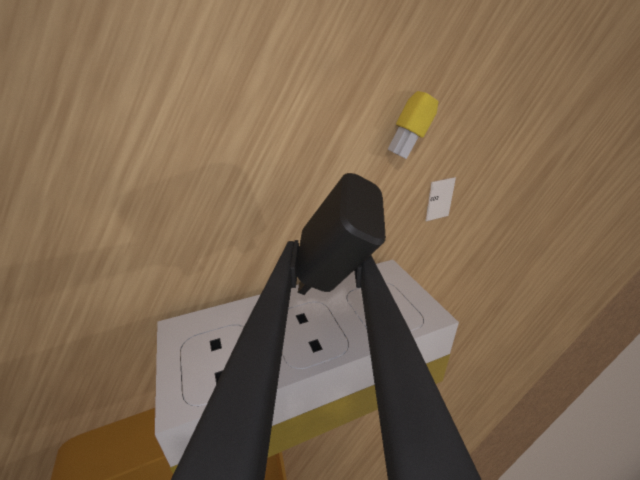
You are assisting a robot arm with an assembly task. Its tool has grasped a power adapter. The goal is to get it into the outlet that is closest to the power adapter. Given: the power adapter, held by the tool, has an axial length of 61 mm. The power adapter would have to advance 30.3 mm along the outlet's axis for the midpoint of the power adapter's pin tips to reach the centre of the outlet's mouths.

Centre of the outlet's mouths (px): (308, 331)
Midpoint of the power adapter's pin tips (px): (303, 273)
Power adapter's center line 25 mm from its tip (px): (325, 248)
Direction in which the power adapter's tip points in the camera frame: [-0.49, 0.57, 0.66]
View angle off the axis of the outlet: 43°
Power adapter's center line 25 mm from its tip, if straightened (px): (301, 234)

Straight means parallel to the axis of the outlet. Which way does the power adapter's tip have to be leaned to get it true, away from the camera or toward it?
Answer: Toward

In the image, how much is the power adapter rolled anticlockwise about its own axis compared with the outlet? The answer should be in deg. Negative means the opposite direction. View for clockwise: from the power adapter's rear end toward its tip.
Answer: -23

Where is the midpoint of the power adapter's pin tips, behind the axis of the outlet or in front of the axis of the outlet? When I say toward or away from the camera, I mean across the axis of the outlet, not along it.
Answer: Behind

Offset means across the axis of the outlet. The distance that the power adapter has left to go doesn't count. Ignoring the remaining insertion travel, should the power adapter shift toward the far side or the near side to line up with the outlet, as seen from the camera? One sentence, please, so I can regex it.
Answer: It should shift toward the near side.

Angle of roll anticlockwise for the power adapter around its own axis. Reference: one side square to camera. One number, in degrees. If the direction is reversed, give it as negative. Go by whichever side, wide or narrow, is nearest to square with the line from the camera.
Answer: 26

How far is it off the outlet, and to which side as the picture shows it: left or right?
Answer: 1.3 mm to the left

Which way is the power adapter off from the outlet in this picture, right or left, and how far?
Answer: Left, 1.3 mm

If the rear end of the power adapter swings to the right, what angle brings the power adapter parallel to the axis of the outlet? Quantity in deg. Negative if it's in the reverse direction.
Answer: -28

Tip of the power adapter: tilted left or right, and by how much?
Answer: Left by 28°
